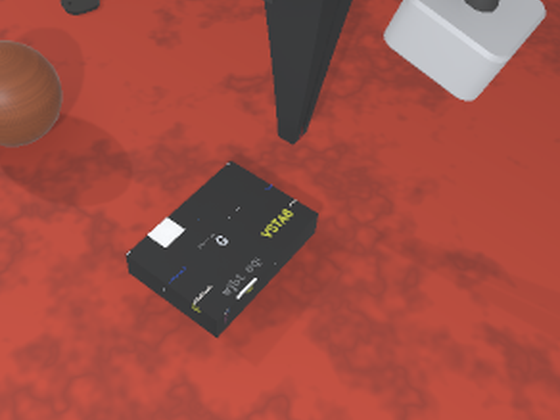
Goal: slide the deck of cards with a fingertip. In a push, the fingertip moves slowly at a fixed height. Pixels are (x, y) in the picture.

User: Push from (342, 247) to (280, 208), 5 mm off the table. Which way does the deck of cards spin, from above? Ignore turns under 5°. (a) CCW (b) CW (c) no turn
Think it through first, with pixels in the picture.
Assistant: In the picture, it goes mostly left.
The center of mass is at (224, 243).
The push's line passes above the center of mass.
Pushing left, above the center of mass, turns it counterclockwise.
Answer: a
